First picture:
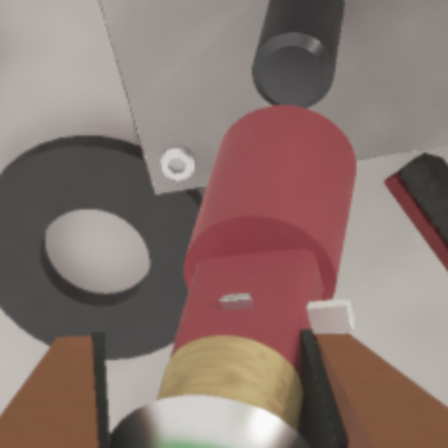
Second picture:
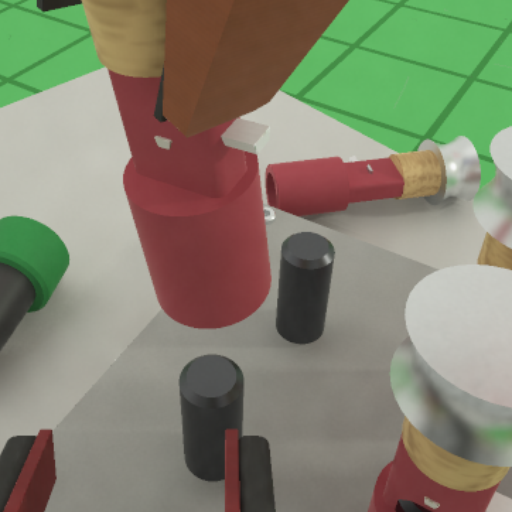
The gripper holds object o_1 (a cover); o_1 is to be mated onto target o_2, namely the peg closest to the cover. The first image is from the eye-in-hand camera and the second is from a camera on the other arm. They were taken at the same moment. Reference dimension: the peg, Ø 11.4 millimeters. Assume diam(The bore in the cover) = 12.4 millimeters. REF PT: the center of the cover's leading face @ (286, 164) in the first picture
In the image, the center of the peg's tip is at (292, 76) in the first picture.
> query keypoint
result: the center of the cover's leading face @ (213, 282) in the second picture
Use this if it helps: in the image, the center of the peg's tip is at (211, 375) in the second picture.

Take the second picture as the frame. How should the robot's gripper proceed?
Tilt the cover's back end 7° right and 3° to the far side, pivoting on its leading end. Move the cover 0.6 mm left and 1.5 mm to the far side. Then push it straight on.
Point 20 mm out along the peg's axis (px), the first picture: (278, 142)
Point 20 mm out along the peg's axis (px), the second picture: (209, 298)
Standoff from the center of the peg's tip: 25.0 mm
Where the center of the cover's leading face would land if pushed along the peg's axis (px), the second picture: (215, 382)
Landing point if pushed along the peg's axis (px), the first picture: (302, 80)
